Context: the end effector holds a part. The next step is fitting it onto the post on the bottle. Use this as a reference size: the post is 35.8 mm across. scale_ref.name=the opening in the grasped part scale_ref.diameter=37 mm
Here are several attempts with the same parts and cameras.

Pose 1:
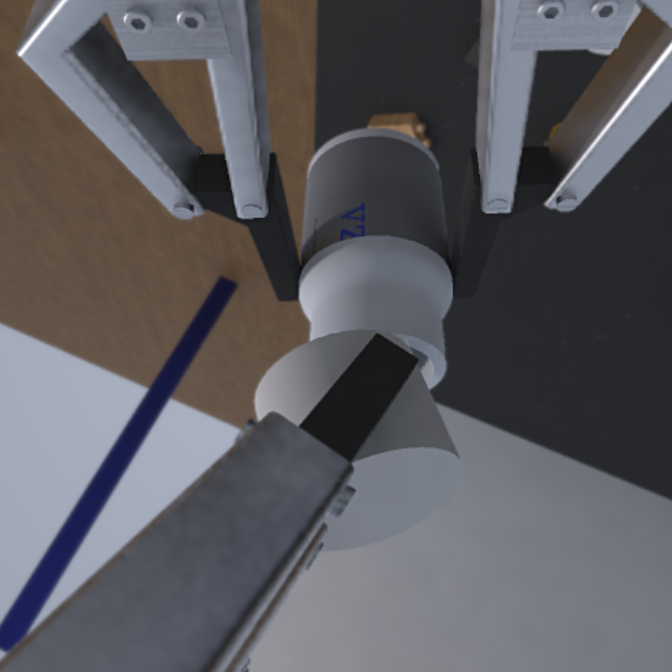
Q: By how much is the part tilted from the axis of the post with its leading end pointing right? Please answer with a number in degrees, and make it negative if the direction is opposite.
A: -16.8
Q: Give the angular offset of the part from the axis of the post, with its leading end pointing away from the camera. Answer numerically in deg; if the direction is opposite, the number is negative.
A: 6.7
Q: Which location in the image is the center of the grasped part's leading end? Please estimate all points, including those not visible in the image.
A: (336, 385)
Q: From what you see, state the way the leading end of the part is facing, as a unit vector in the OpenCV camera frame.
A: [-0.29, -0.66, 0.69]
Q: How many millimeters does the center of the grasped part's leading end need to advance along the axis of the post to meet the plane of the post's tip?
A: 6.4 mm

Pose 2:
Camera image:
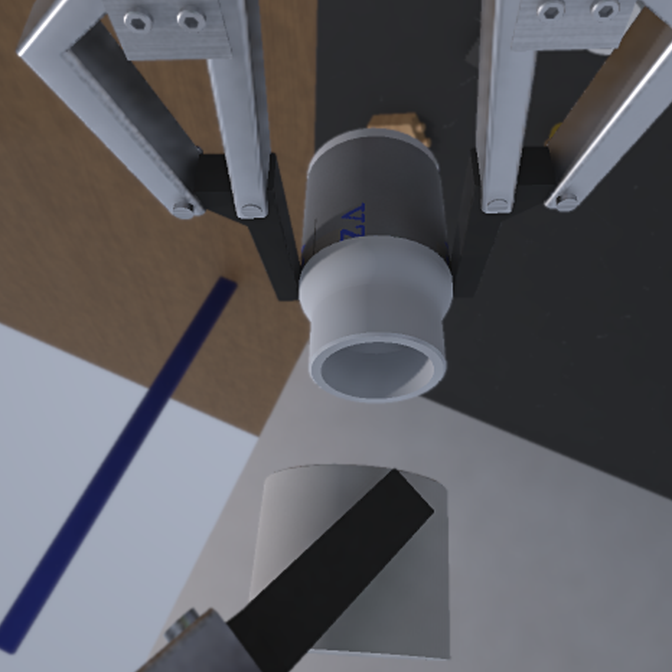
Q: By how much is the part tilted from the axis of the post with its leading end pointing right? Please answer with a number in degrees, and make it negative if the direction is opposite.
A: 3.4
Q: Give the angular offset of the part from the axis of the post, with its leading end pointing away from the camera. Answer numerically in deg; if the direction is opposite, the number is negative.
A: -6.9
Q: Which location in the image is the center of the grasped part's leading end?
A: (356, 488)
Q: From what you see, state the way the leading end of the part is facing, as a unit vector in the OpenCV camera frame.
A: [0.06, -0.84, 0.54]
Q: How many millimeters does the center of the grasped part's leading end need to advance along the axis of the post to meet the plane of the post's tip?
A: 31.4 mm

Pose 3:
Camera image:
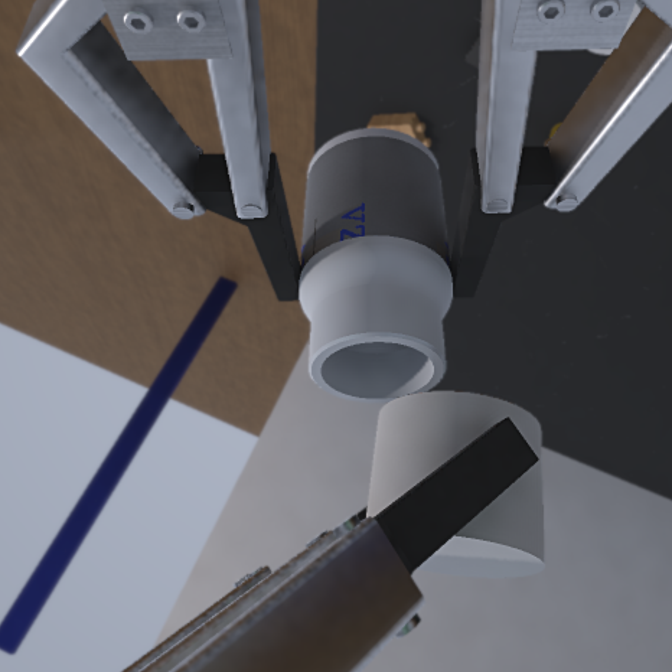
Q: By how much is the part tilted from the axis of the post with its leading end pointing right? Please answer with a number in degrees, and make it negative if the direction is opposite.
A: 8.1
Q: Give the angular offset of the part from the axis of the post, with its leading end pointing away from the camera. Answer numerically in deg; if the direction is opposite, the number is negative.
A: -3.4
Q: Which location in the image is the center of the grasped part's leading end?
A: (458, 424)
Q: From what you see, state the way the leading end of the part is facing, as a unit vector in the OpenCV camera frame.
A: [0.13, -0.81, 0.58]
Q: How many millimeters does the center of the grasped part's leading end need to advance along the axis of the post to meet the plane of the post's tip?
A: 11.7 mm

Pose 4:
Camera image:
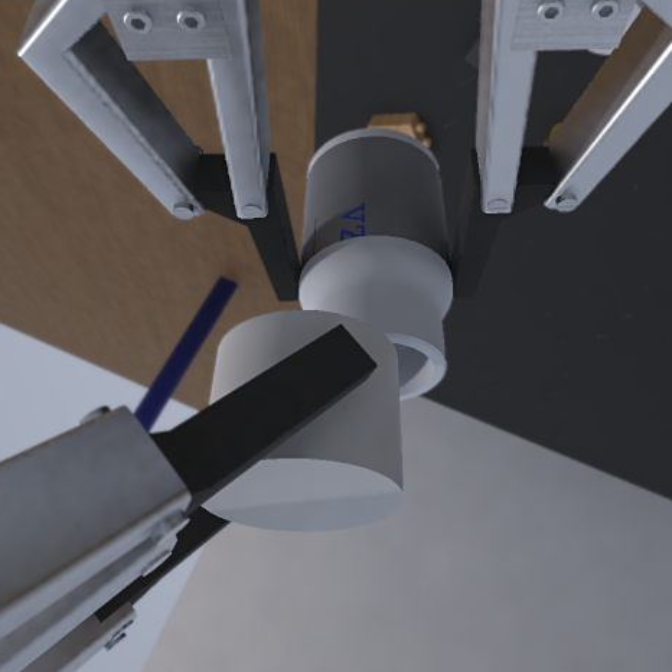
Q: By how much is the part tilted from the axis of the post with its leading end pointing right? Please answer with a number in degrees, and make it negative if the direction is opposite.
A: 0.0
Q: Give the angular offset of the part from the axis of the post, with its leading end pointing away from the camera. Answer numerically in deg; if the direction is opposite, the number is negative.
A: 0.0
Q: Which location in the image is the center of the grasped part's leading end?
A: (308, 360)
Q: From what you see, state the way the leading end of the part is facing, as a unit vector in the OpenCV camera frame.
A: [0.00, -0.77, 0.64]
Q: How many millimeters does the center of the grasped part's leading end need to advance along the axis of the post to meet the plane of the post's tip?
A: 7.8 mm

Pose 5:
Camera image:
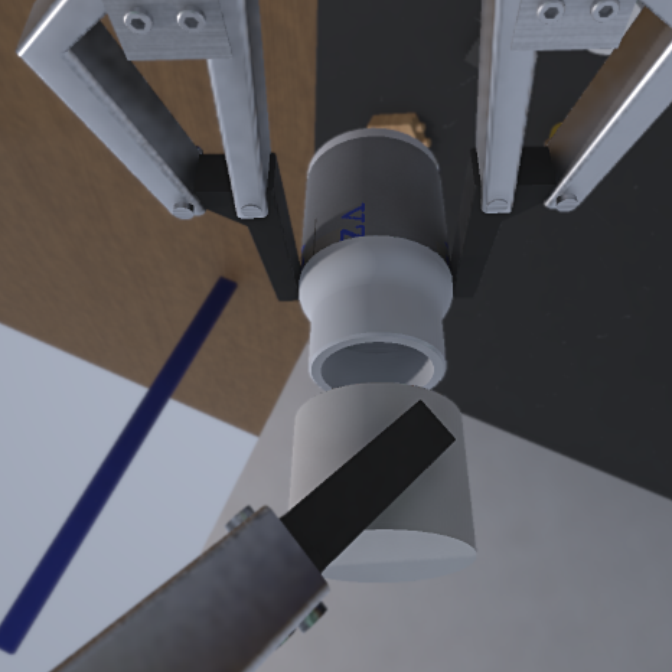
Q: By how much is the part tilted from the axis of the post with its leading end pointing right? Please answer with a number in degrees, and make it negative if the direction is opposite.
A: 0.0
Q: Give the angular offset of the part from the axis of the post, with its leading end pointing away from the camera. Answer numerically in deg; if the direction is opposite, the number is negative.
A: 0.0
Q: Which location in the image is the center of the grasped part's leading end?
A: (378, 422)
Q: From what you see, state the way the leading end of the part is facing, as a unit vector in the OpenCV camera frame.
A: [0.00, -0.77, 0.64]
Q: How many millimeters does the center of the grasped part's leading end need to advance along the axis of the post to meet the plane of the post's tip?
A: 13.8 mm

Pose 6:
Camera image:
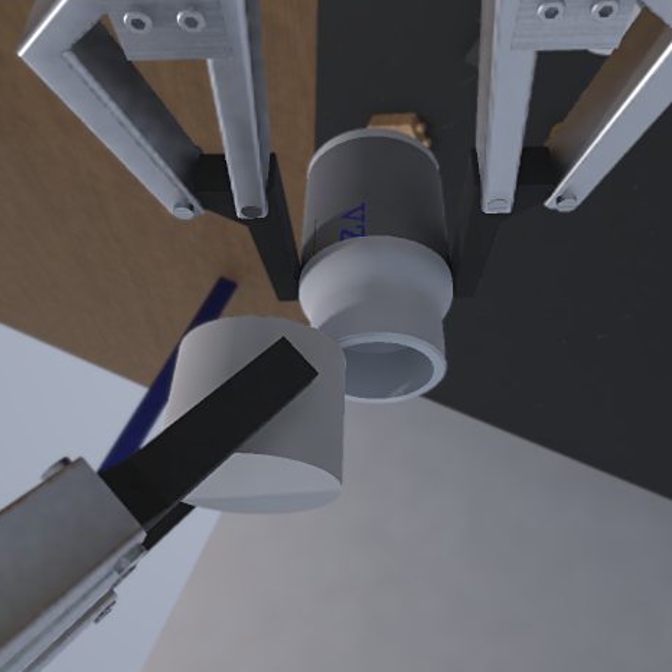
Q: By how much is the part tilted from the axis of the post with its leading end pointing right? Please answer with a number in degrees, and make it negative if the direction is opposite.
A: 0.7
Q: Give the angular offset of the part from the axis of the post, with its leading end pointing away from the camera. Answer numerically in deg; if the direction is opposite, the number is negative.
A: -2.3
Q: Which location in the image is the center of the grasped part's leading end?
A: (263, 358)
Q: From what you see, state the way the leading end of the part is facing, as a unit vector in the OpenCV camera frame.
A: [0.01, -0.79, 0.61]
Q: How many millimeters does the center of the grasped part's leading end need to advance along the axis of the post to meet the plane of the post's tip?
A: 1.0 mm

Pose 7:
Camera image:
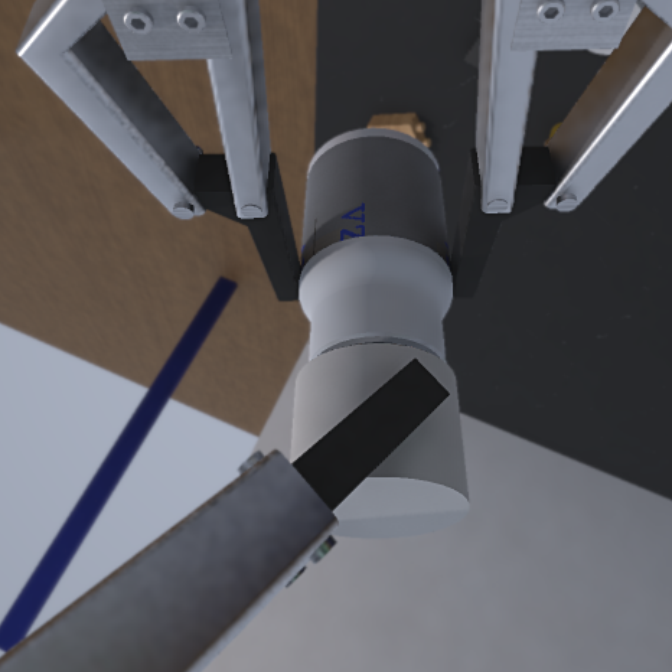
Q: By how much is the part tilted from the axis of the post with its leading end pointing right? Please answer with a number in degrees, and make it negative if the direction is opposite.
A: -0.1
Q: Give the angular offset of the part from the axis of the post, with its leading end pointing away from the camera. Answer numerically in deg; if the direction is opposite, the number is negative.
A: 0.0
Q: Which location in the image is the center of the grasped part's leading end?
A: (375, 385)
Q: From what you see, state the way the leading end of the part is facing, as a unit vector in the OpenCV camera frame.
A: [-0.01, -0.77, 0.64]
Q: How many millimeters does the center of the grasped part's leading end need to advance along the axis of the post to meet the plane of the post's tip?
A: 3.8 mm

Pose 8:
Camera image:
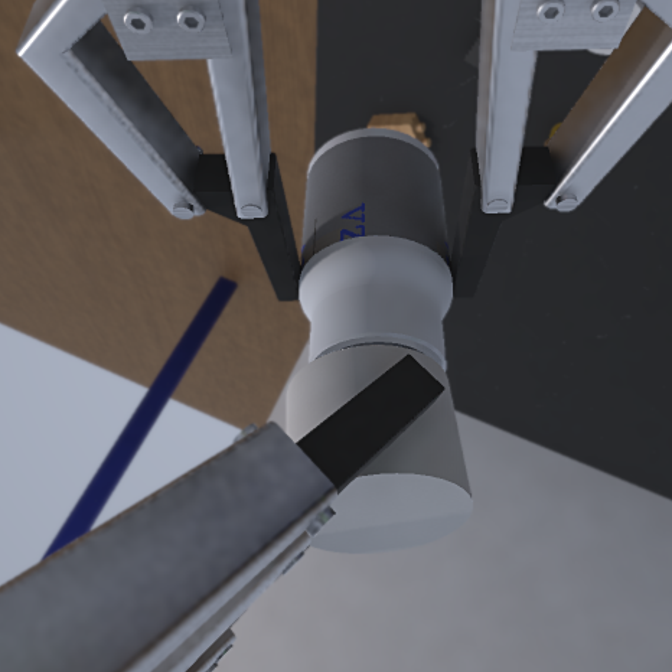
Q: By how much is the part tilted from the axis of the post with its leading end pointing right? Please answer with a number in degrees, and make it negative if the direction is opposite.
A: -4.3
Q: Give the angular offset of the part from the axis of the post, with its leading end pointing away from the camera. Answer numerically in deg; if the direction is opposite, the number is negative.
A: 5.0
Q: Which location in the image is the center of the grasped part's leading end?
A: (367, 393)
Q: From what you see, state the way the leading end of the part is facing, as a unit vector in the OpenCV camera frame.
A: [-0.08, -0.71, 0.70]
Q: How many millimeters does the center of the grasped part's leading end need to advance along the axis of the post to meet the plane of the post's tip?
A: 6.6 mm
